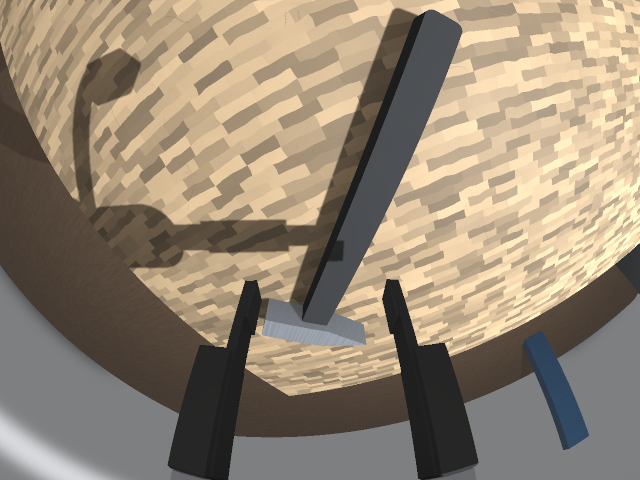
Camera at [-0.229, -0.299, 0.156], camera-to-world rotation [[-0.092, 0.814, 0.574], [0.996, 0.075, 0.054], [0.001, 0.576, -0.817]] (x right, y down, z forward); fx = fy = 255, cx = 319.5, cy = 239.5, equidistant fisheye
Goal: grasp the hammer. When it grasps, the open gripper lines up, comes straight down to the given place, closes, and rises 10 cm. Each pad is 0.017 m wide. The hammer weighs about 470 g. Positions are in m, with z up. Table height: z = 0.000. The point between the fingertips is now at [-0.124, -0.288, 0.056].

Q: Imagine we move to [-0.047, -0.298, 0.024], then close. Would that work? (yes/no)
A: no

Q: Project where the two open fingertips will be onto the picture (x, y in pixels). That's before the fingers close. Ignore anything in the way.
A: [261, 321] and [343, 322]

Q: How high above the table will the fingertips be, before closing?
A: 0.024 m
